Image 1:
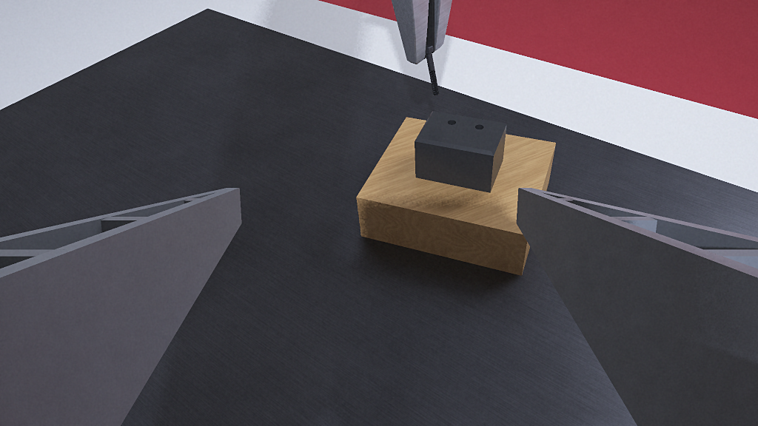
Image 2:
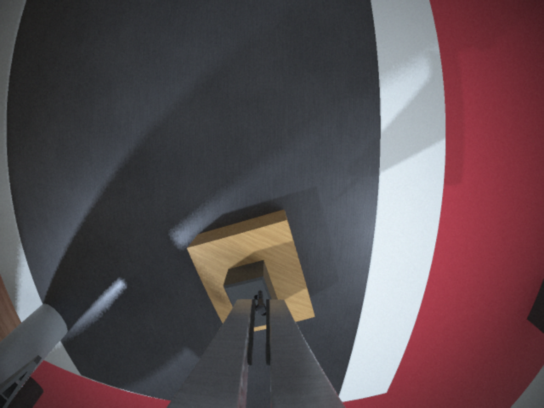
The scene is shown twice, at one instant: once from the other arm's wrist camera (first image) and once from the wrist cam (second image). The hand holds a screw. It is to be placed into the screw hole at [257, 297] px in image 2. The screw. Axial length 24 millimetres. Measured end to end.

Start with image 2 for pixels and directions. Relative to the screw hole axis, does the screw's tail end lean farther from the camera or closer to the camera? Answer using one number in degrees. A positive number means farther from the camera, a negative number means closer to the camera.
-14
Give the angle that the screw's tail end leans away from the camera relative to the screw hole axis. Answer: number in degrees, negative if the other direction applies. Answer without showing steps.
-14
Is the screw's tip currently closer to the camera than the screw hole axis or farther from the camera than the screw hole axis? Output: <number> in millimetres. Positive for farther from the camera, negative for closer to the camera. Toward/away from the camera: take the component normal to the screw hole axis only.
-11
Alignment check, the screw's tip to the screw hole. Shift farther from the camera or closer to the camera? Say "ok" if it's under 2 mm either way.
Farther
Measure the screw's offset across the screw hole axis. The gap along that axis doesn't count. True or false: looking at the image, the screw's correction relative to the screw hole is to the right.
False
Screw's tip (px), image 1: x=436, y=94
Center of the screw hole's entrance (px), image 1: x=451, y=122
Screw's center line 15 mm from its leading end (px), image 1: x=430, y=64
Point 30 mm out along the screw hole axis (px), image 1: x=453, y=66
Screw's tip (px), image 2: x=260, y=292
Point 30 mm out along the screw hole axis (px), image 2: x=254, y=329
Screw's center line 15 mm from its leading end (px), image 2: x=260, y=302
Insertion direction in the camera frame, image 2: [-0.02, -0.23, 0.97]
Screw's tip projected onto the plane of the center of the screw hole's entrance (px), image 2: x=260, y=282
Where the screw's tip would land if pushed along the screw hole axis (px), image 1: x=436, y=113
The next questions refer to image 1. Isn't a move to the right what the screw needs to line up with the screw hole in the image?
Yes
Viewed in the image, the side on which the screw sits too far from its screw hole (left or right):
Left
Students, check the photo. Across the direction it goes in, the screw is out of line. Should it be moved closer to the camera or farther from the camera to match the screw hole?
Closer
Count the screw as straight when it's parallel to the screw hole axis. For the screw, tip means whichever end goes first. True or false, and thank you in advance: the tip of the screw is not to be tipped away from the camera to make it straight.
False
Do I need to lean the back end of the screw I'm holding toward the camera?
Yes.
